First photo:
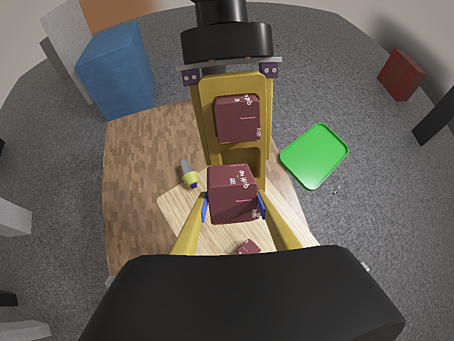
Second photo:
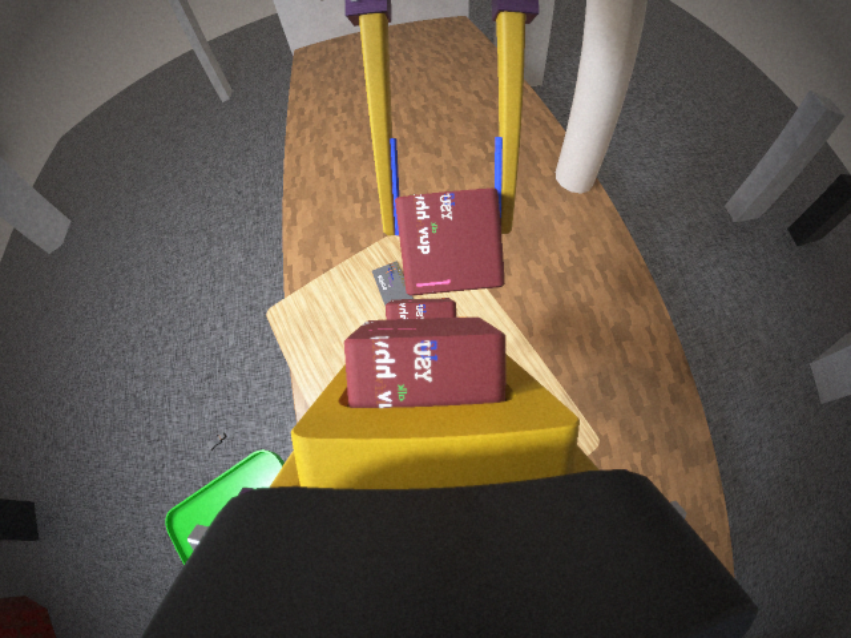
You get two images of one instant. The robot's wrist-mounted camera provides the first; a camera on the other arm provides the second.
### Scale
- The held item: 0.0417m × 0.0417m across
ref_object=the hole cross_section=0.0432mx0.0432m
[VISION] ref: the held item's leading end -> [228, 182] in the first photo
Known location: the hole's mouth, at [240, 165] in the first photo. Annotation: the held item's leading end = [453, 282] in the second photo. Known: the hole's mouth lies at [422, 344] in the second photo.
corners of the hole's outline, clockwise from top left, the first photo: [219, 151], [258, 148], [258, 178], [223, 182]
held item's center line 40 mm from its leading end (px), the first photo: [233, 205]
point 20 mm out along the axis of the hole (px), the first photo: [242, 176]
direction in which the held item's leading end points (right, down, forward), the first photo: [-0.10, -0.43, 0.90]
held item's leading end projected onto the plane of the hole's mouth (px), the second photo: [455, 343]
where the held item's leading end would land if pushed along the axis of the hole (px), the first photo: [227, 166]
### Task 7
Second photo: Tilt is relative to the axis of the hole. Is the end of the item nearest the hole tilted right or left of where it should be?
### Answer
right
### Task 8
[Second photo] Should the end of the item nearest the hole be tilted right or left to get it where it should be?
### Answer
left
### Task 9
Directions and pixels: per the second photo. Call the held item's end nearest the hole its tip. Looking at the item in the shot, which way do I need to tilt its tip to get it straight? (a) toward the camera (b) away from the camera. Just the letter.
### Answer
a
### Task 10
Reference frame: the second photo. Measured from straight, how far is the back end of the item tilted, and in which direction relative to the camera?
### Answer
10°, toward the camera
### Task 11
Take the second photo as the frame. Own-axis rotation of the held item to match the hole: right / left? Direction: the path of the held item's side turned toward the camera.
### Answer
right
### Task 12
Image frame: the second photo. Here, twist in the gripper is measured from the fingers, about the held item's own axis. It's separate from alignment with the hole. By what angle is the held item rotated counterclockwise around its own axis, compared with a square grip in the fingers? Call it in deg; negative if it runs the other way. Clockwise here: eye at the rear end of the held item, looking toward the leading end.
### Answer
+1
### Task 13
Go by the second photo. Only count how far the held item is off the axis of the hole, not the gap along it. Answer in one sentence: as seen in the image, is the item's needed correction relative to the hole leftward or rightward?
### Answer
Its needed correction is leftward.
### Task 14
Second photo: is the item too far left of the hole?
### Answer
no
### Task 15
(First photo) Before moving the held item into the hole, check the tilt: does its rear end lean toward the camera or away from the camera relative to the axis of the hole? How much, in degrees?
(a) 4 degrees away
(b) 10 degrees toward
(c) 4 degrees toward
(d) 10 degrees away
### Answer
b
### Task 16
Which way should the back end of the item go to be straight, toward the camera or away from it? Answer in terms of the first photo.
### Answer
Away from the camera, by 10°.
